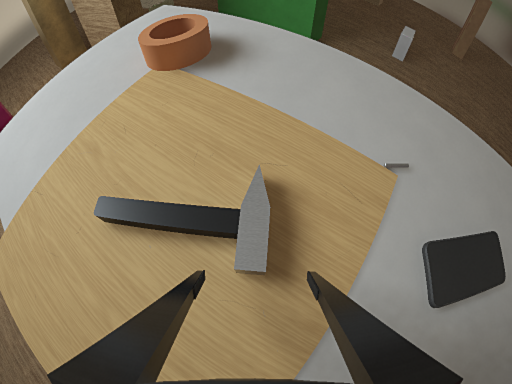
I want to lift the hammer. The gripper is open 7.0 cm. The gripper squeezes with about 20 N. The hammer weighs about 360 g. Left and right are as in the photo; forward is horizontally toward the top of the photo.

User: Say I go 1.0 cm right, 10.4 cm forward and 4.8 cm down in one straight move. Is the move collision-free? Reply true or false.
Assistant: false
